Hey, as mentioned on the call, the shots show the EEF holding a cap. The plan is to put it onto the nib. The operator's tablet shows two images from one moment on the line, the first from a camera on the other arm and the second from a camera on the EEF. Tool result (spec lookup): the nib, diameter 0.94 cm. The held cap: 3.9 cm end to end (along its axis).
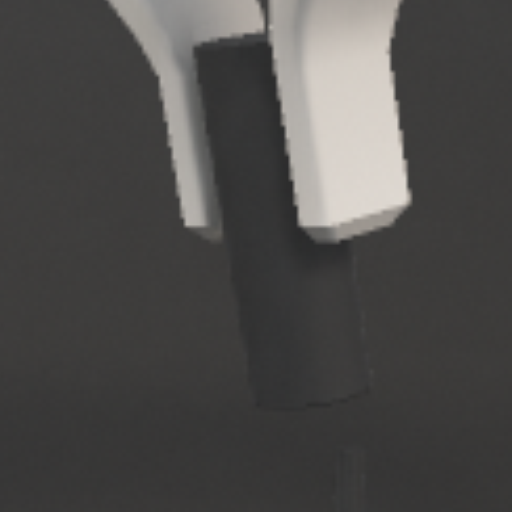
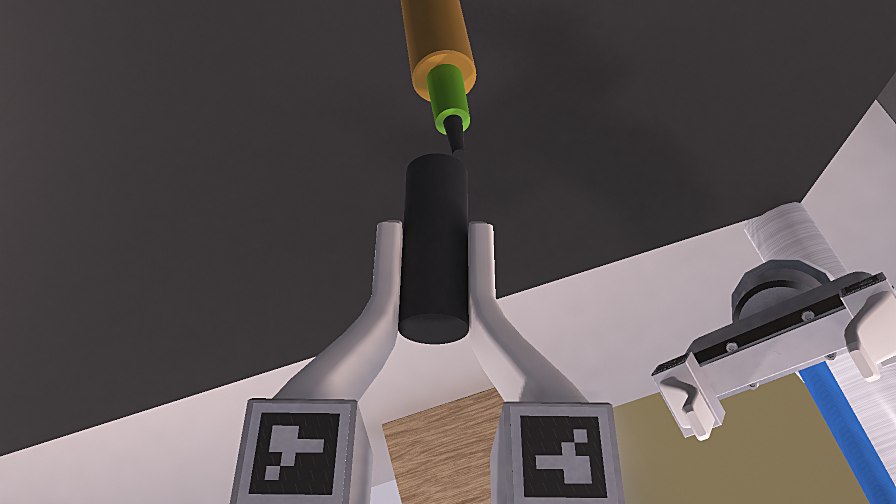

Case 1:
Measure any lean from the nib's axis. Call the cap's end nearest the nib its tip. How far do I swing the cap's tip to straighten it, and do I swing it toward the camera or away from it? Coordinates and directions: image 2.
4°, away from the camera
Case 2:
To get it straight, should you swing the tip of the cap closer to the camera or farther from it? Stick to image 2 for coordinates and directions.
farther
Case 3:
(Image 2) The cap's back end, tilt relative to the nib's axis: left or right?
left
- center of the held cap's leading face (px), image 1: [312, 394]
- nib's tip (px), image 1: [349, 449]
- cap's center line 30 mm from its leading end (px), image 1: [269, 122]
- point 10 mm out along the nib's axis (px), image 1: [350, 361]
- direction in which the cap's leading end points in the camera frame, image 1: [0.13, 0.92, 0.38]
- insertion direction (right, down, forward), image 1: [-0.03, 0.92, 0.40]
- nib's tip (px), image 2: [458, 153]
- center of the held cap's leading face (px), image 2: [436, 172]
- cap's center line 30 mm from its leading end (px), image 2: [434, 289]
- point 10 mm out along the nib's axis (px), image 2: [464, 185]
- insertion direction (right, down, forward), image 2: [-0.12, -0.79, 0.60]
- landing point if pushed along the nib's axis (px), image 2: [434, 156]
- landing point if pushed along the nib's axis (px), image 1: [312, 440]
